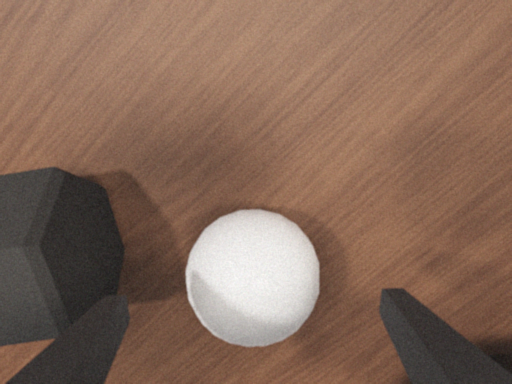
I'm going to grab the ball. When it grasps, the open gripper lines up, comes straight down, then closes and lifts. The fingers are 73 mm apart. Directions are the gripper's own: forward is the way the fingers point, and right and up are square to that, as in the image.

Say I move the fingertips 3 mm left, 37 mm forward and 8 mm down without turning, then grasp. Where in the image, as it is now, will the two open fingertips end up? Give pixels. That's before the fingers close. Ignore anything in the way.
(154, 263) and (338, 259)

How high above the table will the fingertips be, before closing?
34 mm

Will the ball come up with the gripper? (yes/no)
yes

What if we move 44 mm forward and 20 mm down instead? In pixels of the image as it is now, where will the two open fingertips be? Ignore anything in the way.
(168, 279) and (339, 275)
